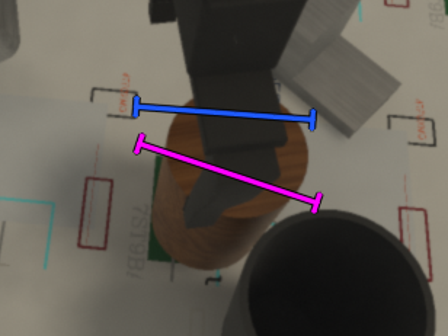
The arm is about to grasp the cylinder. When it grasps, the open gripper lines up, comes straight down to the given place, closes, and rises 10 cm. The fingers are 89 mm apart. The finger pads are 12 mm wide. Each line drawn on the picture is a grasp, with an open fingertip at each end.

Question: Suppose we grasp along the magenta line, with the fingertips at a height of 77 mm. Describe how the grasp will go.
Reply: It's held firmly, and lifts cleanly.
